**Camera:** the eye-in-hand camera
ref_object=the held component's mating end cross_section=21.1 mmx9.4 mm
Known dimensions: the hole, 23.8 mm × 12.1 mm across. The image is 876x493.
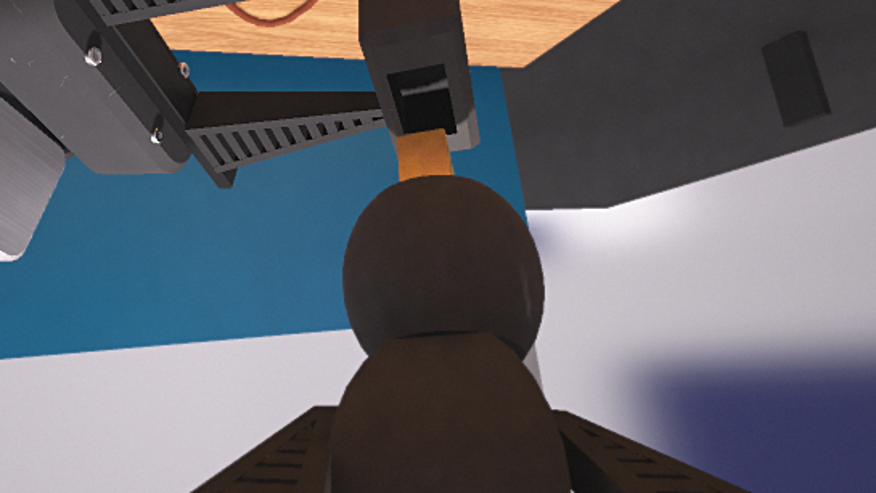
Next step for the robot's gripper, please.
It's lined up and straight, so slide it straight in.

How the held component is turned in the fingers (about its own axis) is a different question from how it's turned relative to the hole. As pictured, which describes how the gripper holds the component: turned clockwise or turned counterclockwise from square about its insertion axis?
It's held turned counterclockwise from square.

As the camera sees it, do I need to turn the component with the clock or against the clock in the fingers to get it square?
with

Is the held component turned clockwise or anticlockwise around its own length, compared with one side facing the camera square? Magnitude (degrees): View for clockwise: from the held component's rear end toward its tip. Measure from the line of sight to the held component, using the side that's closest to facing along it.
6 degrees anticlockwise

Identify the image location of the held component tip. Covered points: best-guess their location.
(428, 161)

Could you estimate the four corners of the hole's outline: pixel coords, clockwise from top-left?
(386, 74), (444, 63), (457, 133), (406, 141)

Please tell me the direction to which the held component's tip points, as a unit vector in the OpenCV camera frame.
[0.05, -0.83, 0.56]

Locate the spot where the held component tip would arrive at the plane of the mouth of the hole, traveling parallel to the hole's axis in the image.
(423, 105)
